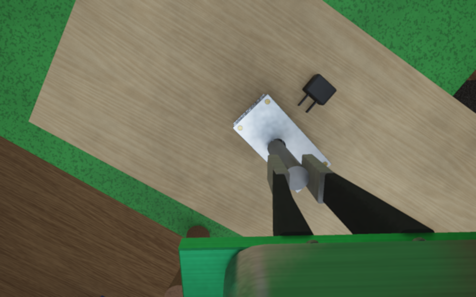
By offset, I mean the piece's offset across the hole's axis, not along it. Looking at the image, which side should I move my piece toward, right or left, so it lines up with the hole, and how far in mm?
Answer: Right, 2.1 mm
